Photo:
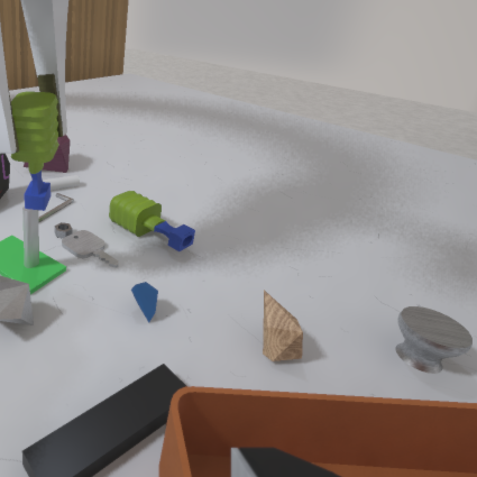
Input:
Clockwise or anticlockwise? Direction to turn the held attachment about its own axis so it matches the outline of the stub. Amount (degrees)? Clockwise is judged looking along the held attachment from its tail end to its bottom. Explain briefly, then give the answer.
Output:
Across its bottom, its midline runs from (28, 201) to (48, 203)
Matched to the stub, that would run from (31, 198) to (45, 206)
So it's rolled about 31° anticlockwise
Answer: 31° clockwise
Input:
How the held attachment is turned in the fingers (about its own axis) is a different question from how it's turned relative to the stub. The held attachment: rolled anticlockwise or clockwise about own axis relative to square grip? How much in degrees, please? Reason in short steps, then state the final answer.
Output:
Across its bottom, its midline runs from (28, 201) to (48, 203)
Square in the fingers, that would run from (31, 198) to (45, 206)
So it's rolled about 31° anticlockwise
Answer: 31° anticlockwise
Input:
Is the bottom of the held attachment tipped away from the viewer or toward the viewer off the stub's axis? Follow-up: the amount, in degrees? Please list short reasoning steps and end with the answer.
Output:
Bottom at (38, 202)
50 mm back along its center line: (34, 131)
If it were straight, that would be at (37, 128)
The difference has a component of 2.6 px toward the viewer
At about 0.55 px/mm, that's 2.6 / 0.55 = 4.7 mm
Its tail end leans asin(4.7 / 50) = 5° that way, so its bottom points away from the viewer
Answer: 5° away
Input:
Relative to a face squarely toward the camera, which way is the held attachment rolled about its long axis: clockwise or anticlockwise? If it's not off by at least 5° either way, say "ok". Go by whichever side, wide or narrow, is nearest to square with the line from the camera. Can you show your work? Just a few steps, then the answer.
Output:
Across its bottom, its midline runs from (28, 201) to (48, 203)
Square to the camera, that would run from (27, 203) to (48, 201)
So it's rolled about 16° clockwise
Answer: clockwise
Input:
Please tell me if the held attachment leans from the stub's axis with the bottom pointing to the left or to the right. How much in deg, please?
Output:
2° right
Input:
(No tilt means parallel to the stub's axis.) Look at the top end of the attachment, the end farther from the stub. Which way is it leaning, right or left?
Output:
Left
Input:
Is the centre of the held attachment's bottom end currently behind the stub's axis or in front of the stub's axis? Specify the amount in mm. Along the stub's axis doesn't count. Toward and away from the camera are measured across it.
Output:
5.8 mm in front
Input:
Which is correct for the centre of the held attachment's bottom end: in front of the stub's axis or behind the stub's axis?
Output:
in front
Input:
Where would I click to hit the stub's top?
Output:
(30, 207)
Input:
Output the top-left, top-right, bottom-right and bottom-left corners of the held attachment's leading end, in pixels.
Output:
(31, 194), (51, 196), (45, 211), (24, 209)
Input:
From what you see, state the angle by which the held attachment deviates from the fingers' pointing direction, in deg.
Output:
15
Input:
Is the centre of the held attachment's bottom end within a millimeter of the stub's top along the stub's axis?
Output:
no
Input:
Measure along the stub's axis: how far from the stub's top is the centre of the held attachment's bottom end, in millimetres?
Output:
6.7 mm
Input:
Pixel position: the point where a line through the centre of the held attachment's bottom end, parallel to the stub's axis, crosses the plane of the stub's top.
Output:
(38, 211)
